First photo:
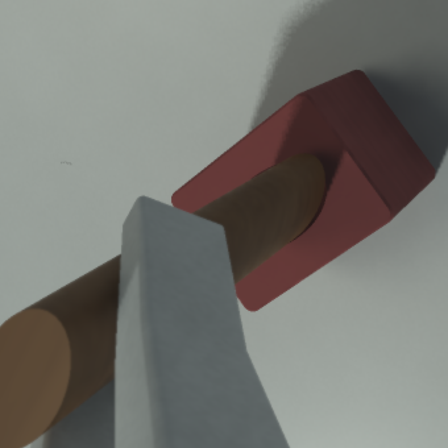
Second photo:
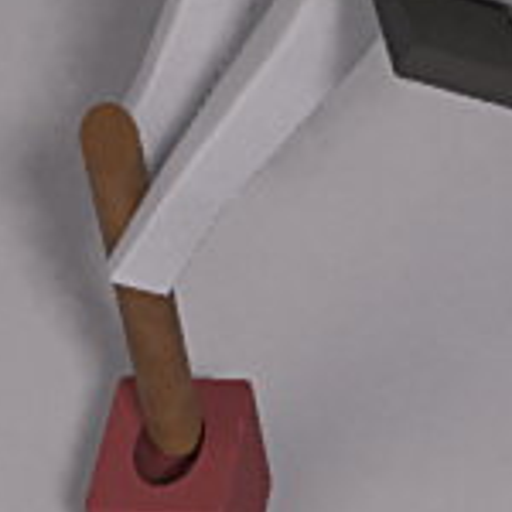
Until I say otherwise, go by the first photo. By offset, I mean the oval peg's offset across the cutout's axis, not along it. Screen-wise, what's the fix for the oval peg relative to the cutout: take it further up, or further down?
Take it further down on the screen.
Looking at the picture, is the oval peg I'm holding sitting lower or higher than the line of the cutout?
higher
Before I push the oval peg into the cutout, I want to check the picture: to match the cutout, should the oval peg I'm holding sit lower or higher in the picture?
lower
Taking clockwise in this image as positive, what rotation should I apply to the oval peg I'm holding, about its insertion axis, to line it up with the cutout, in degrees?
+19.5°
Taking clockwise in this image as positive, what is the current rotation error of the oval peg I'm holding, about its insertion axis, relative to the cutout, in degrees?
-19.5°
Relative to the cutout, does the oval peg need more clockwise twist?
Yes.
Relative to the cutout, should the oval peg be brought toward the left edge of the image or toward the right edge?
It should be brought toward the left edge.
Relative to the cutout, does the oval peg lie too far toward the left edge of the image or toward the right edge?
It lies too far toward the right edge.
